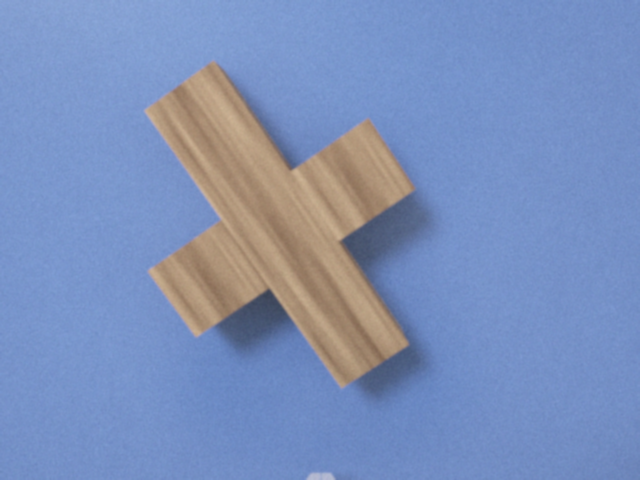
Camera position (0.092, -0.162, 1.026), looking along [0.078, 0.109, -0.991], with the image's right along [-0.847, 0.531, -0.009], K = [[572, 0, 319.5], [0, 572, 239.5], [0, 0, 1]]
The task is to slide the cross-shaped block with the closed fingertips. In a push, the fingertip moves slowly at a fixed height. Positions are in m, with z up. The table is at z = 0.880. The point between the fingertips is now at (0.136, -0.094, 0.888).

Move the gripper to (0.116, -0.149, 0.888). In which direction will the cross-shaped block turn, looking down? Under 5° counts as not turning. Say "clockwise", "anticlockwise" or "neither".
neither
